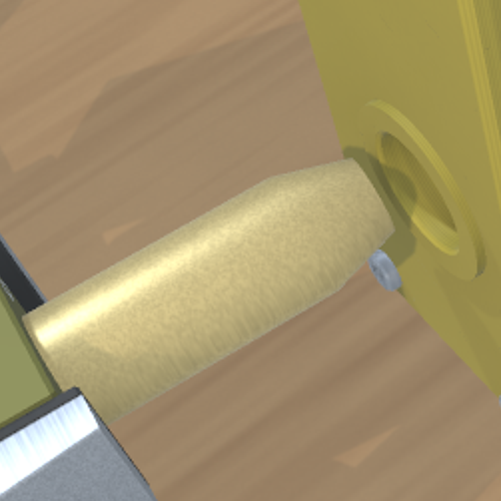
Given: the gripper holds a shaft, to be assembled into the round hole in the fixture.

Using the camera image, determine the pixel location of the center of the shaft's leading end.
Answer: [372, 194]
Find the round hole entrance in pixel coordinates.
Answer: [416, 193]
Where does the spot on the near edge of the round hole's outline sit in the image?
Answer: [433, 184]
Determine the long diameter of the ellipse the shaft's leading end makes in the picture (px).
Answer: 85 px
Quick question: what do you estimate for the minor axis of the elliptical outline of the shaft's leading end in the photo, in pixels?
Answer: 9 px
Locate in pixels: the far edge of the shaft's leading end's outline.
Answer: [369, 197]
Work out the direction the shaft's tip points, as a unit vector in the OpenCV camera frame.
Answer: [0.83, -0.50, 0.25]
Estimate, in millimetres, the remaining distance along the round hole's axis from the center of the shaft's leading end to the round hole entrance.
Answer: 2.3 mm
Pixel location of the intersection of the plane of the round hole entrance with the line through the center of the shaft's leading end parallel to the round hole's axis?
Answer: [390, 184]
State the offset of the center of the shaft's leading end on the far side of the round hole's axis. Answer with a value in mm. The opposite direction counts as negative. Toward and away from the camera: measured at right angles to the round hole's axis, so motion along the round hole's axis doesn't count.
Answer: 7.2
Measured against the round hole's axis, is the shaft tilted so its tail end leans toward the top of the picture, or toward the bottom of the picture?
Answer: Up
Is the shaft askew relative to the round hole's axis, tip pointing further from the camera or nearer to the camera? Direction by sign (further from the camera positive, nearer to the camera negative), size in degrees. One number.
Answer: -8
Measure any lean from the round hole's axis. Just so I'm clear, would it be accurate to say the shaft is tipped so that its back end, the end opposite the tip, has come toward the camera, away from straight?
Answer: No
